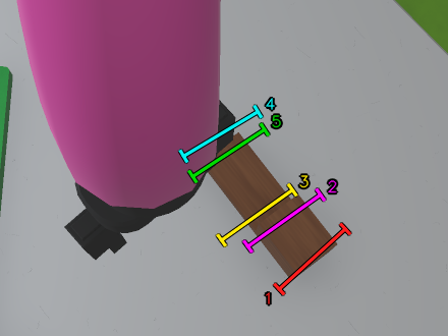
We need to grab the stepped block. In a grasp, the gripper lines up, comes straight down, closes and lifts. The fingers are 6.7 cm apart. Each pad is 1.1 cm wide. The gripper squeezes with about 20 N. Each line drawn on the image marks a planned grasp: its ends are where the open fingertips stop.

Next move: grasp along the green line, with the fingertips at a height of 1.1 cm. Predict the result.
It's held firmly, and lifts cleanly.
